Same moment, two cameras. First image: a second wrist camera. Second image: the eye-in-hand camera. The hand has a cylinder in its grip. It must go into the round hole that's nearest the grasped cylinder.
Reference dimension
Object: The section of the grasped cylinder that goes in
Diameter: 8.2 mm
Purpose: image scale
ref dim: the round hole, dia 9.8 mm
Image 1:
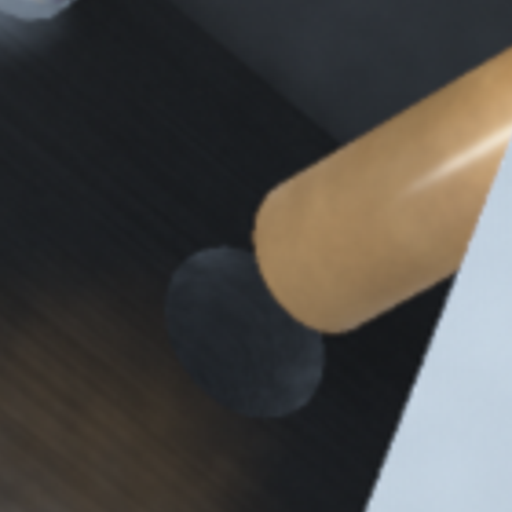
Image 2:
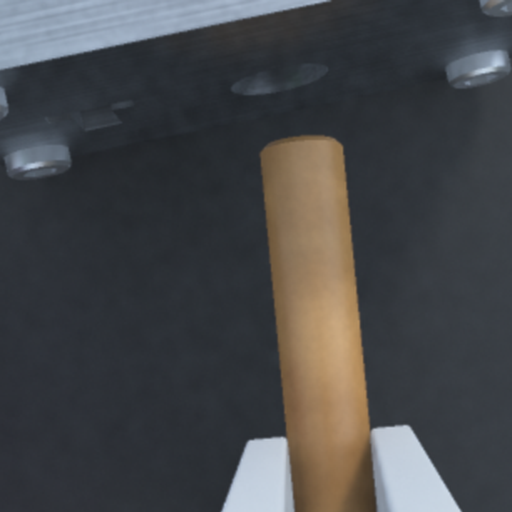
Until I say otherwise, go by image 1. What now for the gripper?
Tilt the cylinder's back end 7° toward the top of the picture, pivoting on its leading end. Shift the cylinder 0.1 cm toward the bottom of the picture. Then guide it straight in.
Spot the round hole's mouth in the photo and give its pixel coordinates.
(245, 331)
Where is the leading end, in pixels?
(311, 259)
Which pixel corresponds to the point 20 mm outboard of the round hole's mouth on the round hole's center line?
(475, 144)
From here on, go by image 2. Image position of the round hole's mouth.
(279, 79)
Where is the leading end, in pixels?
(300, 144)
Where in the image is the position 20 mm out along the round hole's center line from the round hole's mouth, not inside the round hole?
(322, 276)
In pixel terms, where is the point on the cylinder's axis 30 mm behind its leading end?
(329, 443)
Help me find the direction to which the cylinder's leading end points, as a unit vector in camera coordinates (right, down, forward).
[-0.10, -1.00, 0.02]
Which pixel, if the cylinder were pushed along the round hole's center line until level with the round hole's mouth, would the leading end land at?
(286, 78)
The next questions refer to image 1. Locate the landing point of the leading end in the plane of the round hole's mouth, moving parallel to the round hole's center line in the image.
(238, 319)
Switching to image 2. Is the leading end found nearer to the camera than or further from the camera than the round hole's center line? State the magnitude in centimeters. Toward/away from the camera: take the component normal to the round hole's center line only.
0.0 cm
